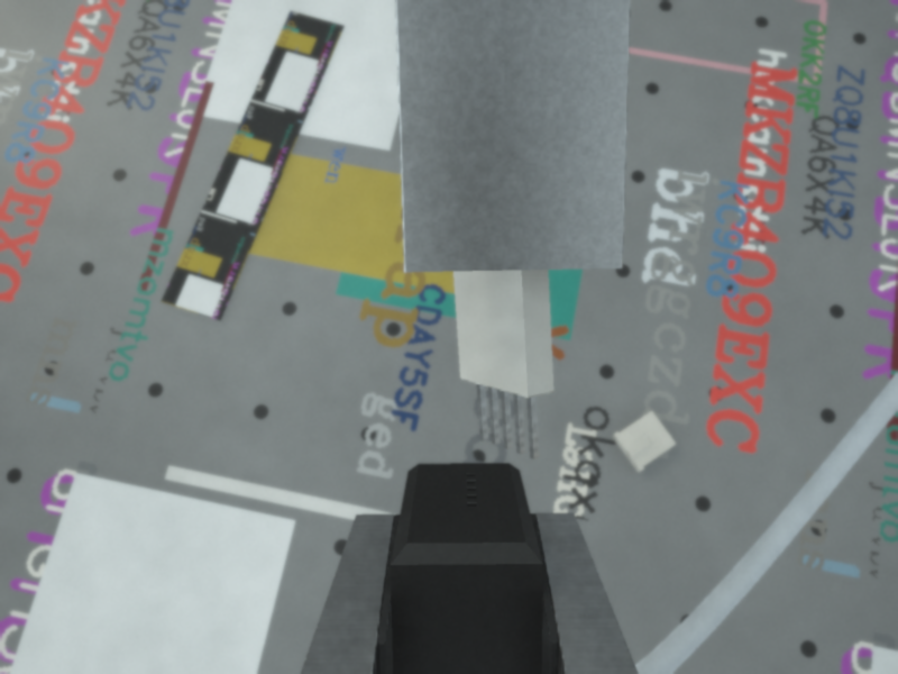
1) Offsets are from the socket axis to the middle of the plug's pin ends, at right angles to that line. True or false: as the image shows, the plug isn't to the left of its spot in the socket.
True
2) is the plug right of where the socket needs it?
yes
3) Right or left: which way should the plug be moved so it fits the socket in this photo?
left
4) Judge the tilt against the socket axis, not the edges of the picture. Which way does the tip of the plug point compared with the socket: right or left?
Right
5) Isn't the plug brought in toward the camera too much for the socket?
Yes
